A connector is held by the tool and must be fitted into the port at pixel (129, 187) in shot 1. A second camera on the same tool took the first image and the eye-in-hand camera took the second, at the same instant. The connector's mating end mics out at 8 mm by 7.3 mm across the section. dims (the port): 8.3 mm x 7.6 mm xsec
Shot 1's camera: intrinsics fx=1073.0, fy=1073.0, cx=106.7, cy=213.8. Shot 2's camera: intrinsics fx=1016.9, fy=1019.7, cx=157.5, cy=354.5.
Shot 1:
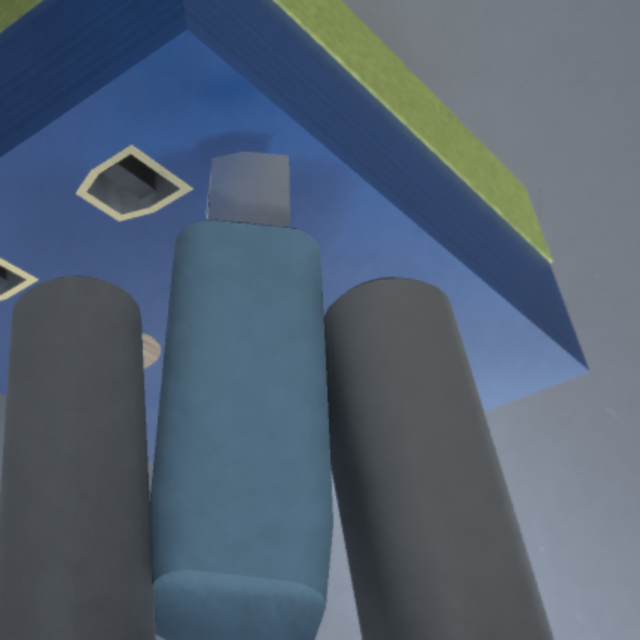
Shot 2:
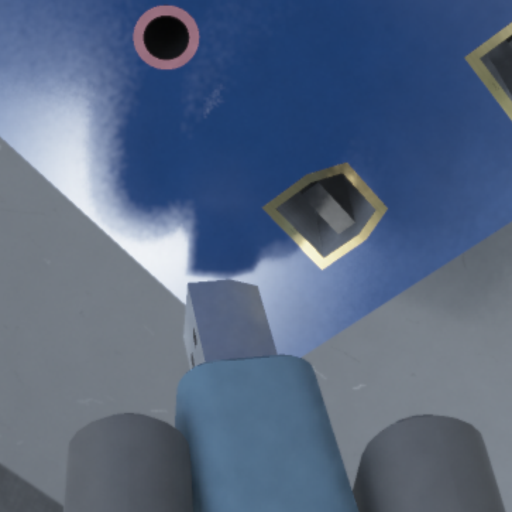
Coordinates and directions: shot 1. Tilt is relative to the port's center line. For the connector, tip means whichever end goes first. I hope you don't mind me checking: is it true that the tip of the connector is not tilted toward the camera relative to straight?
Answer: Yes
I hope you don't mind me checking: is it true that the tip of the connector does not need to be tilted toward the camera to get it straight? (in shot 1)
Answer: No
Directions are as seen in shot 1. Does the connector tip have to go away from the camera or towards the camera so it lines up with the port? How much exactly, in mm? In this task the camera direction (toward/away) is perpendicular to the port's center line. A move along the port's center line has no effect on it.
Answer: Away, 6 mm
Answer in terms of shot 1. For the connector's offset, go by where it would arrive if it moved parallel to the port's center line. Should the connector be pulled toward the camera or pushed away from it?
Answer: pushed
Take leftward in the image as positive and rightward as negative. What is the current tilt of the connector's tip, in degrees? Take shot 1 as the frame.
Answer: -8°
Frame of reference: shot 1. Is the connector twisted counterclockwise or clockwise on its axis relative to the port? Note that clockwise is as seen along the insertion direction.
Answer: Clockwise
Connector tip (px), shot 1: (246, 181)
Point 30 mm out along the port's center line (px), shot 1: (149, 441)
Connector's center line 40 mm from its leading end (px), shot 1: (236, 540)
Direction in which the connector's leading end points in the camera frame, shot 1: [0.11, -0.67, 0.73]
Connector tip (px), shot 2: (219, 306)
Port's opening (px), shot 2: (329, 212)
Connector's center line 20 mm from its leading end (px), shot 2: (259, 463)
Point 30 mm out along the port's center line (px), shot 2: (370, 410)
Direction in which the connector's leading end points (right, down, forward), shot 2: [-0.14, -0.74, 0.66]
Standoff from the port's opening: 6 mm
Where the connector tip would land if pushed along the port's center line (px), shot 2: (218, 272)
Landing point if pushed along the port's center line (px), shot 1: (238, 136)
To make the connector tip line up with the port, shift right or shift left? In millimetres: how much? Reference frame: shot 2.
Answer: Right, 12 mm
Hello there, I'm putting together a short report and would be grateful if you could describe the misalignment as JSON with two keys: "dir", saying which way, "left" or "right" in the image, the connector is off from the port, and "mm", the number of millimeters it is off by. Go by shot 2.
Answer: {"dir": "left", "mm": 12}
